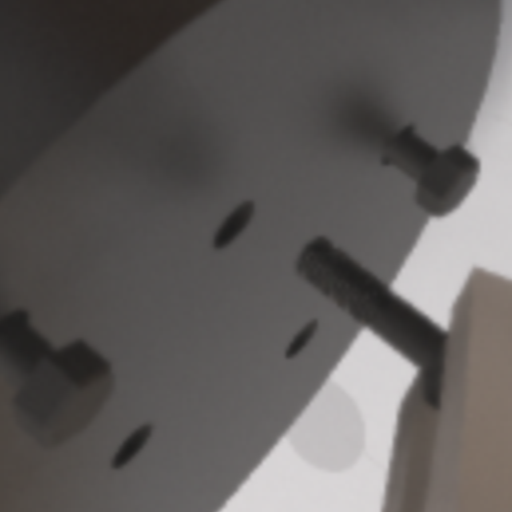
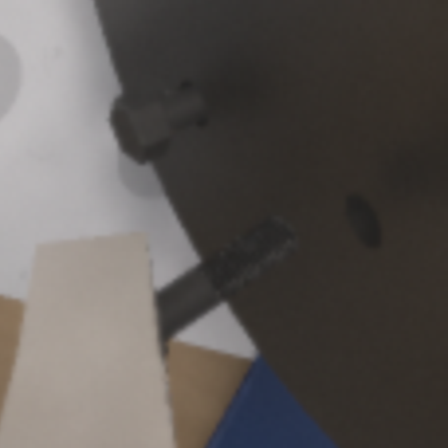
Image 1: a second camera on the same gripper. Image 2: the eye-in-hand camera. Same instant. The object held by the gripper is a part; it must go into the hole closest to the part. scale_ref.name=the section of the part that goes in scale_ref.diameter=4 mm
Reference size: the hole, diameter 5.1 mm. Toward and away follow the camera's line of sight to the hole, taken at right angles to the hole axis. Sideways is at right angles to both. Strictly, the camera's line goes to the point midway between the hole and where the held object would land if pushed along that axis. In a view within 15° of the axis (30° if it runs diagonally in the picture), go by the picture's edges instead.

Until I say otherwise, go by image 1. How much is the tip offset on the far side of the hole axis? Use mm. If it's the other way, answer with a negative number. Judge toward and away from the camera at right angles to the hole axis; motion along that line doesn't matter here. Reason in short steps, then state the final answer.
Image 1: tip at (310, 254), hole at (234, 225)
Image 2: tip at (283, 232), hole at (363, 221)
Let g be the gap along the axis, d the offset away from image 1's camera, and s the offset downward in image 1
s ≈ -2.0 mm
In image 1 it looks 6.7 mm out along the axis: 0.94 g + 0.35 d = 6.7
In image 2 it looks -2.1 mm across the axis (down is positive): -0.97 d - 0.23 s = -2.1
Solving: g = 6.1 mm, d = 2.6 mm
So: 2.6

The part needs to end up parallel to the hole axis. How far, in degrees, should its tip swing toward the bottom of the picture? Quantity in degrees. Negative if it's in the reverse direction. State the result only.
0

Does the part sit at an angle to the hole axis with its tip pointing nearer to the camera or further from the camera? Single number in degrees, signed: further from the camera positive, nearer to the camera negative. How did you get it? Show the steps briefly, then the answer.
Tip at (310, 254)
10 mm back along its center line: (395, 321)
If it were straight, that would be at (399, 324)
The difference has a component of 3.9 px nearer to the camera
At about 2.94 px/mm, that's 3.9 / 2.94 = 1.3 mm
Its tail end leans asin(1.3 / 10) = 7° that way, so its tip points further from the camera
So: 7
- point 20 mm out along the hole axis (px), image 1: (413, 367)
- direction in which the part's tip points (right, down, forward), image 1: [-0.76, -0.47, 0.45]
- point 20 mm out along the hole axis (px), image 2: (170, 315)
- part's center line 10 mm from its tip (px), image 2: (196, 292)
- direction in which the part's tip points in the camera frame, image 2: [0.78, -0.40, 0.48]
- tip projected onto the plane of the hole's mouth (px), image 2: (339, 205)
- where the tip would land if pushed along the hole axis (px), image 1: (257, 213)
